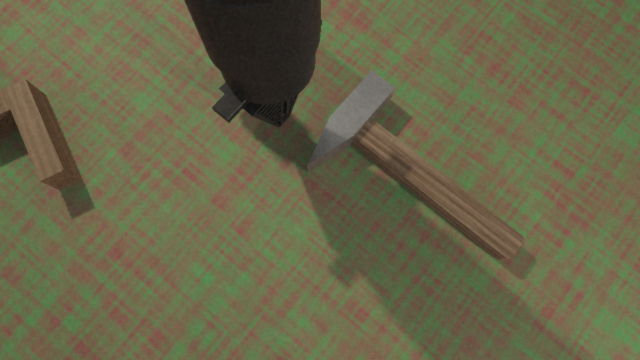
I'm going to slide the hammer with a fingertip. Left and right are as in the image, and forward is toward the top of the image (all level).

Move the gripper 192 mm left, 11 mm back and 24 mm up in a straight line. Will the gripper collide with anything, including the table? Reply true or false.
false
